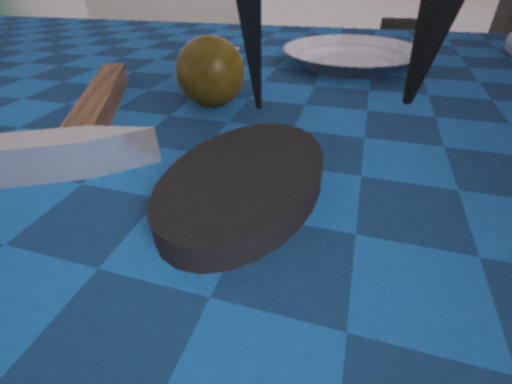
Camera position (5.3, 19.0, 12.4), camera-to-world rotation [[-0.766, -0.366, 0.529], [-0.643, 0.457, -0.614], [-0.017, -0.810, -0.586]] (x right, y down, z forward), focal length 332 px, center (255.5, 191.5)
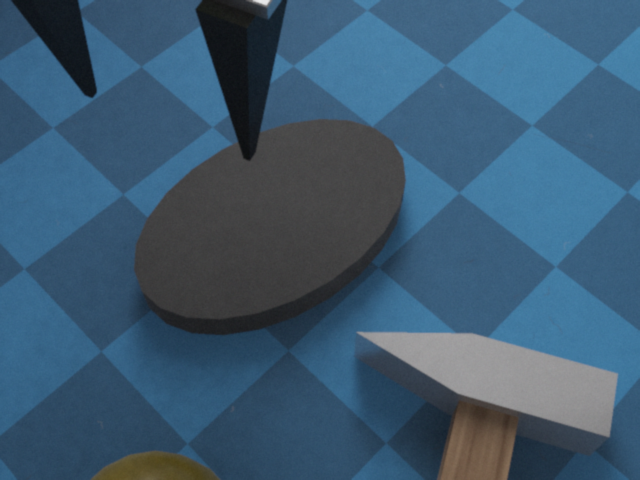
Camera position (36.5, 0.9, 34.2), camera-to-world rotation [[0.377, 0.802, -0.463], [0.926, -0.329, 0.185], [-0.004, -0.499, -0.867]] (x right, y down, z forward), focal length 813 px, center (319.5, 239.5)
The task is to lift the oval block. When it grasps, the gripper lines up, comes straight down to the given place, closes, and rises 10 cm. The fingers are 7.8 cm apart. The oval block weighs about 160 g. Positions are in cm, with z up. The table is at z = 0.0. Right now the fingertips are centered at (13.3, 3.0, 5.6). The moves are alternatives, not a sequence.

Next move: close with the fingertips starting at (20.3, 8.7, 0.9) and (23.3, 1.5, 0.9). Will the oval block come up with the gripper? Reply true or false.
false

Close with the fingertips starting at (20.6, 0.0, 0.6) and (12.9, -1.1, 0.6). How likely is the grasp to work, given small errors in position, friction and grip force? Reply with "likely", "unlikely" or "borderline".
unlikely
